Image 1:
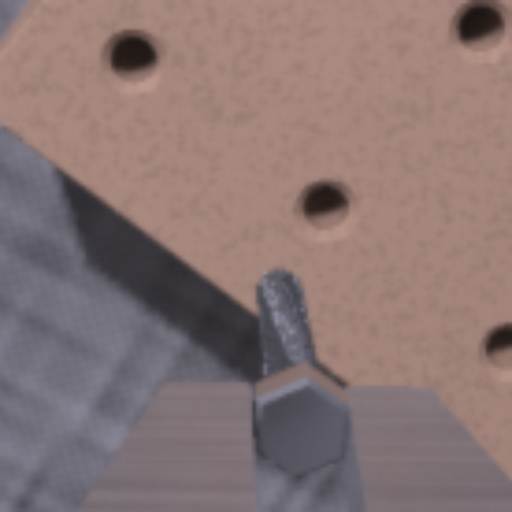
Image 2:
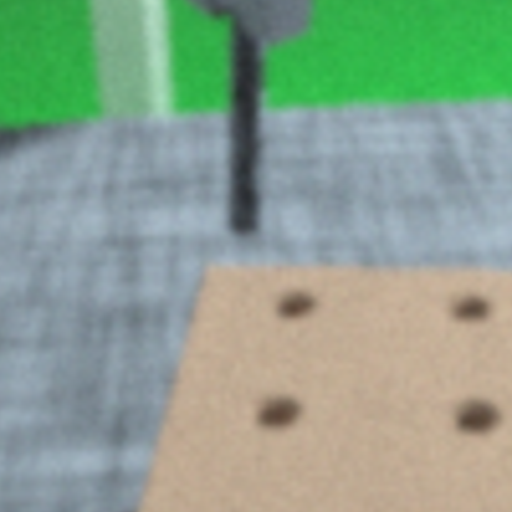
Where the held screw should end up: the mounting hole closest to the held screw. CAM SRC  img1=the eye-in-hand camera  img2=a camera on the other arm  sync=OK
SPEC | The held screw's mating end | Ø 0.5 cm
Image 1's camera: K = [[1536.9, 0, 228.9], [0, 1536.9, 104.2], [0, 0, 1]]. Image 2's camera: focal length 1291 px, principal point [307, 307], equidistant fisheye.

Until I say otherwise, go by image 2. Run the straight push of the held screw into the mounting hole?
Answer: No. Tilt the held screw's tail end 3° left, pivoting on its tip. Shift the held screw 3 mm right and 6 mm closer to the camera. Then slide it straight in.
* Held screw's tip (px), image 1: [279, 290]
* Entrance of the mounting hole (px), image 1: [326, 211]
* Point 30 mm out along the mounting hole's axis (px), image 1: [346, 306]
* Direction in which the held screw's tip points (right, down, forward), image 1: [-0.02, -0.20, 0.98]
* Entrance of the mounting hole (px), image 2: [275, 411]
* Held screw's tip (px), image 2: [244, 228]
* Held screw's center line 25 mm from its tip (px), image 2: [247, 55]
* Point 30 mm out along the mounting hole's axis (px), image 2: [267, 227]
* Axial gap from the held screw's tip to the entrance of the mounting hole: 27 mm
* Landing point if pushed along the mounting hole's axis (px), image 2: [253, 388]
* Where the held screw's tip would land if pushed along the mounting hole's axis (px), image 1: [270, 207]
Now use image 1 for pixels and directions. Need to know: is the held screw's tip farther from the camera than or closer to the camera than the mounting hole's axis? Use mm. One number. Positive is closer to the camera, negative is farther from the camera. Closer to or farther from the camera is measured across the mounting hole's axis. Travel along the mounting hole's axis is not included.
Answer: 2
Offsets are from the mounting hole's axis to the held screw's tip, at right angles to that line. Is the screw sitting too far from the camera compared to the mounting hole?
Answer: No
